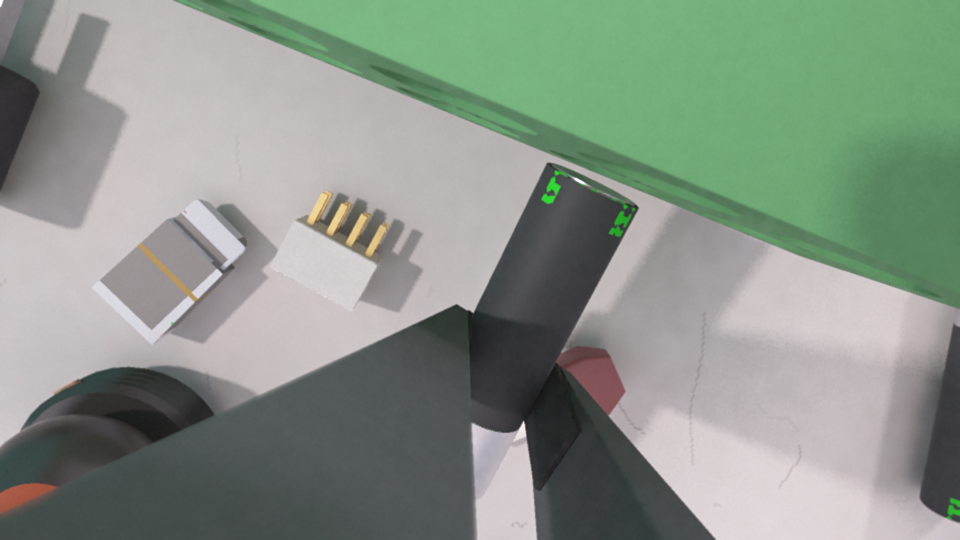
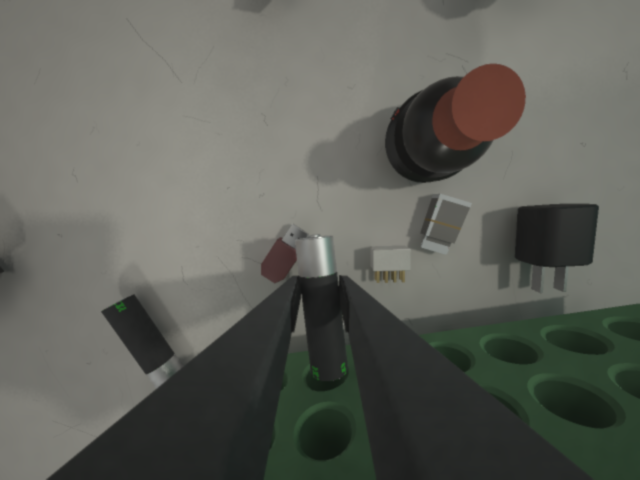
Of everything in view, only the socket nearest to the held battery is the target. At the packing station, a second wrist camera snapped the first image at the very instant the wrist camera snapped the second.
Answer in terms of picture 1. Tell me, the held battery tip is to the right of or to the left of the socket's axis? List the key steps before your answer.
Tip at (593, 183), socket at (610, 174)
Gap along the axis ≈ 2.6 mm
Pushed straight in, it lands at (599, 169)
Its miss has a component of 11.7 px to the left
Scale that way ≈ 5.62 px/mm
Offset = 11.7 / 5.62 = 2.1 mm
Final answer: Left
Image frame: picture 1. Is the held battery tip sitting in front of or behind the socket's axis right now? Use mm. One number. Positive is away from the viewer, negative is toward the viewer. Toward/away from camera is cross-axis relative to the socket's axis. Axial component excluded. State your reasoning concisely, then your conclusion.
Picture 1: tip at (593, 183), socket at (610, 174)
Picture 2: tip at (329, 369), socket at (325, 372)
Let g be the gap along the axis, d the offset away from picture 1's camera, and s the offset to the right in picture 1
s ≈ -2.1 mm
In picture 1 it looks 2.5 mm out along the axis: 1.0 g + 0.04 d = 2.5
In picture 2 it looks 0.8 mm out along the axis: 0.8 g + 0.6 d - 0.04 s = 0.8
Solving: g = 2.6 mm, d = -2.3 mm
Final answer: -2.3
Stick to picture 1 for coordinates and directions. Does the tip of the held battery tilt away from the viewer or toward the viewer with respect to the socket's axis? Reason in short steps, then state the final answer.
If it were straight, the held battery would be seen about 89° from end-on
It's seen about 94° from end-on
Its rear end leans 94 - 89 = 5° away from the viewer, so its tip points toward the viewer
Final answer: Toward
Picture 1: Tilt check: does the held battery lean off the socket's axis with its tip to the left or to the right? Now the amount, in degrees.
4° right
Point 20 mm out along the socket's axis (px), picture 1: (566, 275)
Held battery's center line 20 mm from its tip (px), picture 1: (543, 280)
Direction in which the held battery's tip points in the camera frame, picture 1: [0.42, -0.87, -0.26]
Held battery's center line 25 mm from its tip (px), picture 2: (323, 319)
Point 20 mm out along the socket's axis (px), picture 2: (318, 335)
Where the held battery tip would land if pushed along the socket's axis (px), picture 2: (330, 374)
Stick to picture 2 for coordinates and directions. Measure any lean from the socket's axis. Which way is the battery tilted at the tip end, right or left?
Left
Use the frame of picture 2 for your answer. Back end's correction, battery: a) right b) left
b
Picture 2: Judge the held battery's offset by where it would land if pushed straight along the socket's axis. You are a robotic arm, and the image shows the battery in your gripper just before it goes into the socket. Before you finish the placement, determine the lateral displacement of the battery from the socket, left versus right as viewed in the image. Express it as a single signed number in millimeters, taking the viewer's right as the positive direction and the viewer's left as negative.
+2.2 mm
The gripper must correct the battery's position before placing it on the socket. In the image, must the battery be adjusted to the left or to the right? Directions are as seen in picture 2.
To the left
